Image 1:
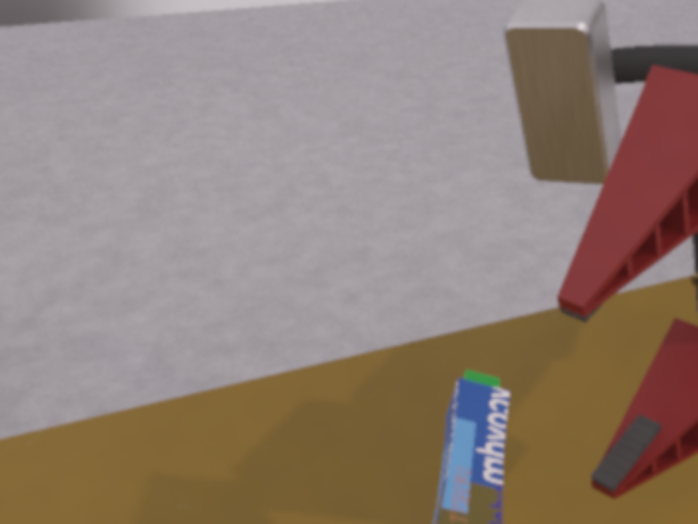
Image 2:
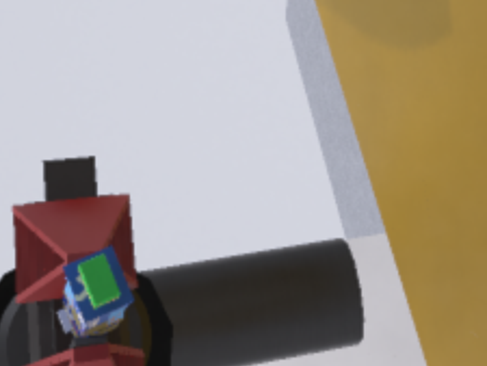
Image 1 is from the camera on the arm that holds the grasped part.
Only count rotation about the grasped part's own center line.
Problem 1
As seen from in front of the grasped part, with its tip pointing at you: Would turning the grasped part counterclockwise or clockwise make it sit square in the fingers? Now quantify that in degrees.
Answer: Clockwise, 17 degrees
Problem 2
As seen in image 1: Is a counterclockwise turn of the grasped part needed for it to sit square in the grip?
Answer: Yes
